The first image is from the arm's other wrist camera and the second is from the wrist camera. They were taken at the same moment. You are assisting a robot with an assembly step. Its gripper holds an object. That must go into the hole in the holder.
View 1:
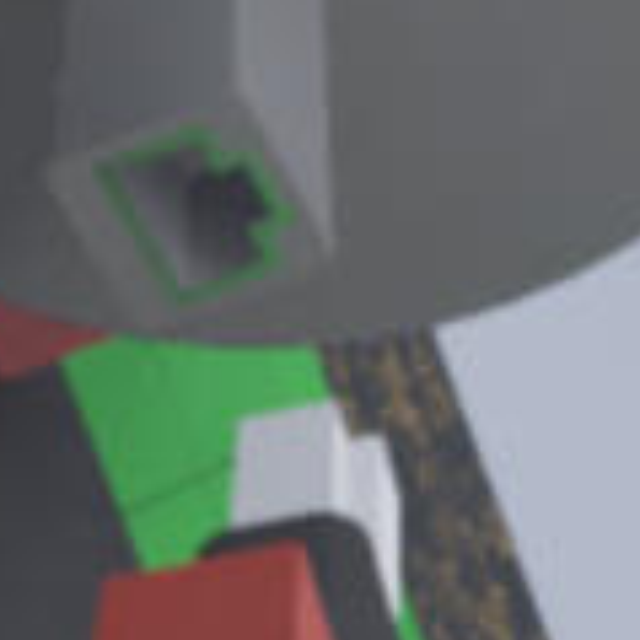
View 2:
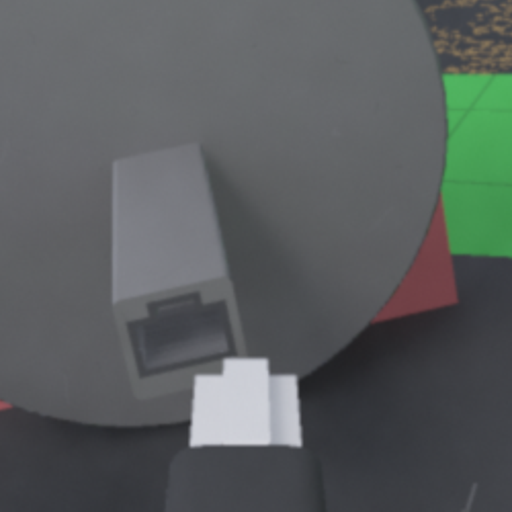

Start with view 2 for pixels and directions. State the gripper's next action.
Tilt the object's back end 7 degrees right, pivoting on its tip. Twist it 10 degrees counterclockwise, as seen from its back end. Move the object 6.8 mm left and 6.3 mm away from the camera. Then slide it straight in.
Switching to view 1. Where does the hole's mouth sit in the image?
[190, 216]
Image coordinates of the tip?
[308, 478]
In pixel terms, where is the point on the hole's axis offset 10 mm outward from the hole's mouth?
[188, 297]
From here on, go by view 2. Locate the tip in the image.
[245, 398]
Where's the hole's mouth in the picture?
[182, 339]
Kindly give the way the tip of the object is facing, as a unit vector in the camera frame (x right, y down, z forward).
[0.00, -0.27, 0.96]
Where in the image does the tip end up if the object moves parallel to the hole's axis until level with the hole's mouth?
[224, 291]
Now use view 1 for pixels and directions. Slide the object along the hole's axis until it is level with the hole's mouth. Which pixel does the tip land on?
[303, 260]
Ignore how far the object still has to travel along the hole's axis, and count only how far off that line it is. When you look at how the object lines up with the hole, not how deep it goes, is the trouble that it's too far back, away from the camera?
Yes
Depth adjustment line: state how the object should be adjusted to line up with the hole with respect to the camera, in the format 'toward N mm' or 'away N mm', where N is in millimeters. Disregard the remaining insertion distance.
toward 4.0 mm
